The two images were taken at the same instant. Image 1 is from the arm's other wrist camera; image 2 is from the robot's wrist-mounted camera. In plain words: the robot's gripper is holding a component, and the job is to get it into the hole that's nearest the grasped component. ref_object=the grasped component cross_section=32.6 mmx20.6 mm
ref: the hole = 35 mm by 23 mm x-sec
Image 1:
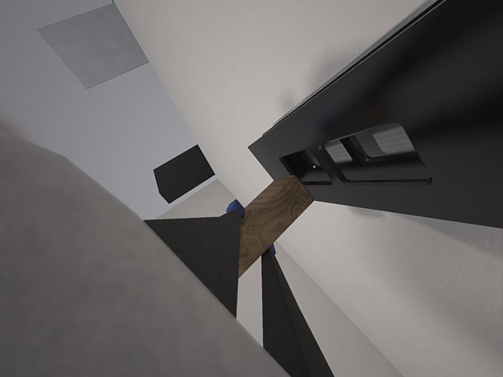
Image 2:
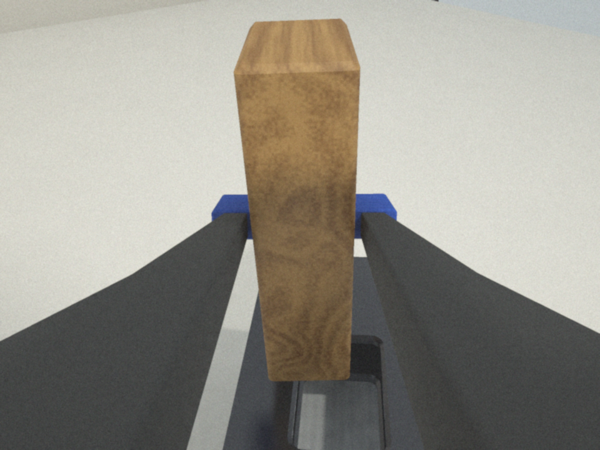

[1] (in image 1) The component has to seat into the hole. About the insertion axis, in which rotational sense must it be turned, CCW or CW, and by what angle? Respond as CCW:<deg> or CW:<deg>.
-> CW:5
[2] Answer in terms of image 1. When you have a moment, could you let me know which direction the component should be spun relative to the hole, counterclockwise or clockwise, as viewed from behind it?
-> Clockwise
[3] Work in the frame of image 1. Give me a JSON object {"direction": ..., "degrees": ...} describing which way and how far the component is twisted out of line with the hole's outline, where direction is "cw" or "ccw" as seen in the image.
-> {"direction": "ccw", "degrees": 5}
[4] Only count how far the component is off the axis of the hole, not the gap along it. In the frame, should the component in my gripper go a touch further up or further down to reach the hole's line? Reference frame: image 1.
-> up
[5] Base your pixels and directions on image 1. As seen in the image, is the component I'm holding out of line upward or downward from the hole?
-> downward
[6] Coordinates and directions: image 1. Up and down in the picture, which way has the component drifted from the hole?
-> Down
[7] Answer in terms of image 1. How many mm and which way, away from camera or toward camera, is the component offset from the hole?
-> 14.0 mm away from the camera.
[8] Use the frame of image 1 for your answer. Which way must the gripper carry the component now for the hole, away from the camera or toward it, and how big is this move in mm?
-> Toward the camera, 14.0 mm.
